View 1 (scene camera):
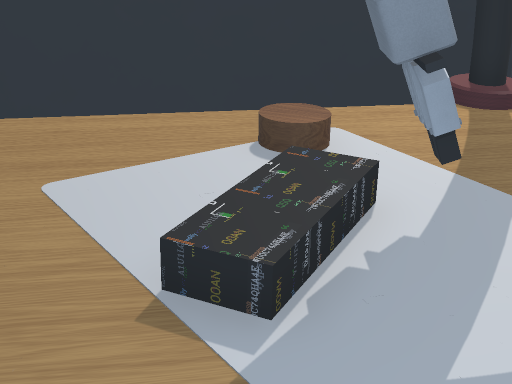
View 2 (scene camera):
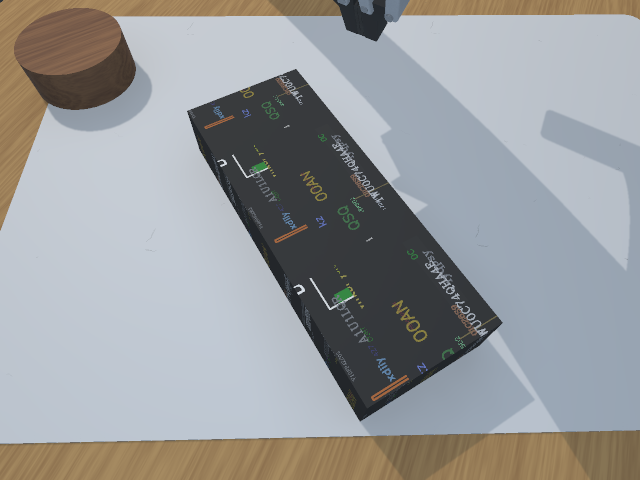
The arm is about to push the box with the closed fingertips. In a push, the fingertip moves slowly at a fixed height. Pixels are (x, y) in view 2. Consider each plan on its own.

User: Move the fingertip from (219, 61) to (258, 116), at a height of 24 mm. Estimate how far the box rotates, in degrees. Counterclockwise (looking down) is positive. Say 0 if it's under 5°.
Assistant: 0

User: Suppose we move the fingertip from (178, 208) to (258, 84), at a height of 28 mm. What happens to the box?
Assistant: It slides, and turns clockwise by about 25° (seen from above).

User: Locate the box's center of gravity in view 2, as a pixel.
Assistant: (323, 220)

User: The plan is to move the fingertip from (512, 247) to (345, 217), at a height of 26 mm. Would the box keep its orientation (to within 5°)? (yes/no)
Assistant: no

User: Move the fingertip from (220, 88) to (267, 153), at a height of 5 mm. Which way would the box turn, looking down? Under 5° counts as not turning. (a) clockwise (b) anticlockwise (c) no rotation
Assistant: c
